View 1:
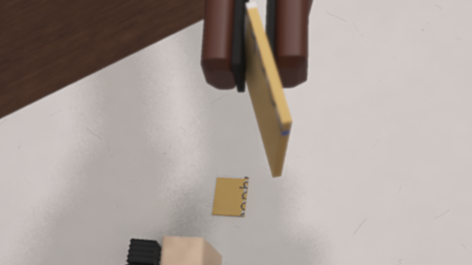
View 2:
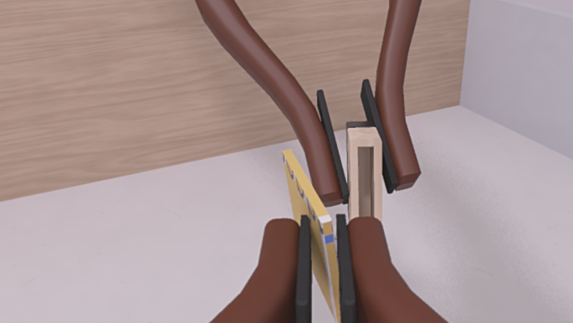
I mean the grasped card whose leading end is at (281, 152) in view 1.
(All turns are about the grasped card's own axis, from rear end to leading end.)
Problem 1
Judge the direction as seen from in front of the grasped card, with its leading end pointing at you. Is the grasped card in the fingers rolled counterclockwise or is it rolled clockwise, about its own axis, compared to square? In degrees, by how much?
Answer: clockwise, 6°
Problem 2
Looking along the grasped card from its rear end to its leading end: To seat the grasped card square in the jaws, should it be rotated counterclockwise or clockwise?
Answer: clockwise
